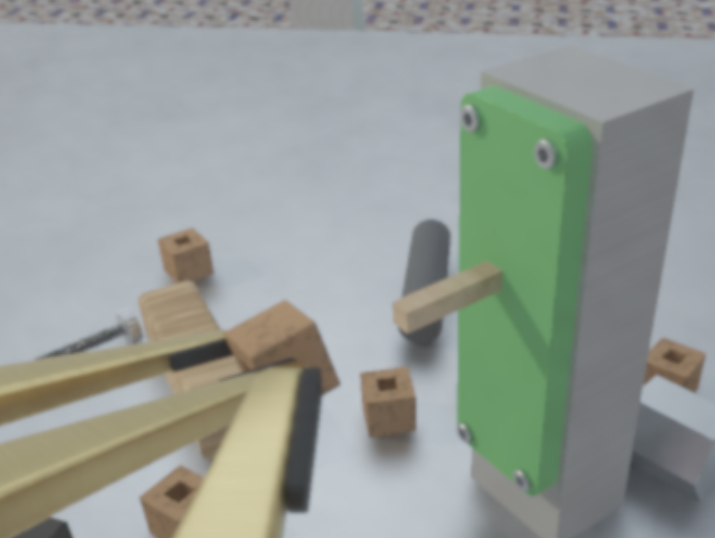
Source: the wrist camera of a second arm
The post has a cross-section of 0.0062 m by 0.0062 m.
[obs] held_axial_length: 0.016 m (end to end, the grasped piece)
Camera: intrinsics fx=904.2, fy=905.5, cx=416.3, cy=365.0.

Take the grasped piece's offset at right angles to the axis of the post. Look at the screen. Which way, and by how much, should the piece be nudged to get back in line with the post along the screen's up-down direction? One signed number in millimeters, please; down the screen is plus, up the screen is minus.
+3.1 mm
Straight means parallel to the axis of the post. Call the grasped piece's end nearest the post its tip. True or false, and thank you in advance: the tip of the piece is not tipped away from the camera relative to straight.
True
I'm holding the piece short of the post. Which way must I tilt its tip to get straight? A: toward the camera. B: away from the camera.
B
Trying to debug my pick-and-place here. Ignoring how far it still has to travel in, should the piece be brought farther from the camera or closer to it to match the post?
Farther
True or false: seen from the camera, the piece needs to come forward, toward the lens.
False
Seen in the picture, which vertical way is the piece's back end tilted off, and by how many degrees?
Down, 6°
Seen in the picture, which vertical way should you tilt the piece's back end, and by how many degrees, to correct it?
Up, 6°
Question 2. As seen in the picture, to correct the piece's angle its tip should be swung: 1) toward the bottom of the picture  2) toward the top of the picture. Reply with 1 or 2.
1
